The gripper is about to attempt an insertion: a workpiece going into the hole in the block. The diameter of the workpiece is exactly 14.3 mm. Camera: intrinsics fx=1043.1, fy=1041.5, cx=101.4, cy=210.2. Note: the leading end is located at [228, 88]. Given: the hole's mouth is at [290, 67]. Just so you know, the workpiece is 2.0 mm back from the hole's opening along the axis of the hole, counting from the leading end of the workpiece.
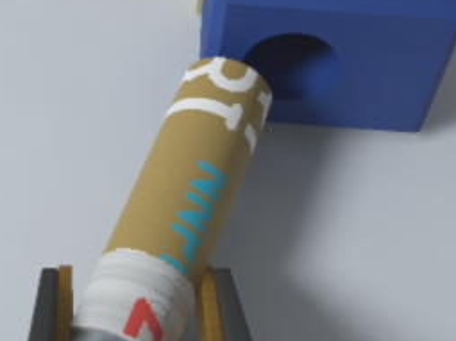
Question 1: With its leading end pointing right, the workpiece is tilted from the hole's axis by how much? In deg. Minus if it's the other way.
+17
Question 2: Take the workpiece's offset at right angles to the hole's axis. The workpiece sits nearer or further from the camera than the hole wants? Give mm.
Further, 2 mm.
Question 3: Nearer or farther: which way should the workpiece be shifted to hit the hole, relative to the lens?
Nearer
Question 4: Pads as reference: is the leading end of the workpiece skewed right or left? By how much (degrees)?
Right, 21 degrees
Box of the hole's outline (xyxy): [241, 32, 339, 100]
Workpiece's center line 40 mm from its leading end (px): [140, 296]
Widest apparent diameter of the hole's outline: 99 px
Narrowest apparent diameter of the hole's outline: 67 px
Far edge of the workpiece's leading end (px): [229, 118]
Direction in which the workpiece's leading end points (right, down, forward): [0.37, -0.77, 0.52]
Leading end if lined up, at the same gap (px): [290, 77]
